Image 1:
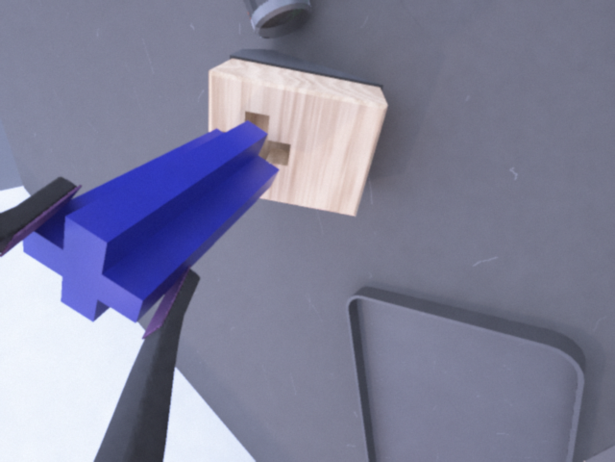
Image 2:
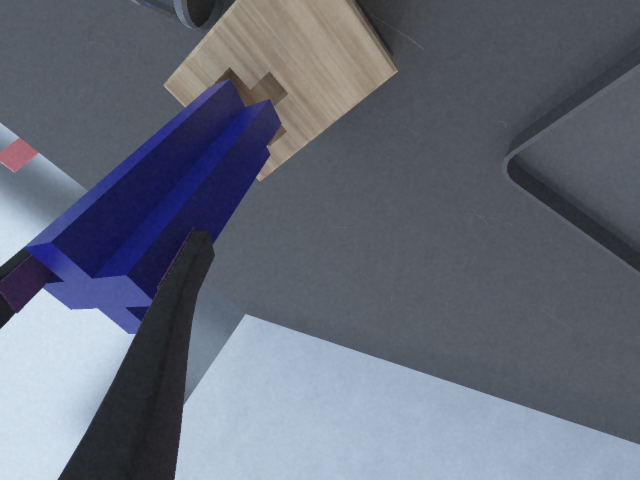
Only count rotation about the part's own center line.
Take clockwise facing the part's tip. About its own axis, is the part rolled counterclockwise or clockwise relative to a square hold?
Clockwise

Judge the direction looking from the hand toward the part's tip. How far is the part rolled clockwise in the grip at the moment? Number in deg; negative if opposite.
-21

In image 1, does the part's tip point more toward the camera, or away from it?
Away

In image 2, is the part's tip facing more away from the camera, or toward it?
Away

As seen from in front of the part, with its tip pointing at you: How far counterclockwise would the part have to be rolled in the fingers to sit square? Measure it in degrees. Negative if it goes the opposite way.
21
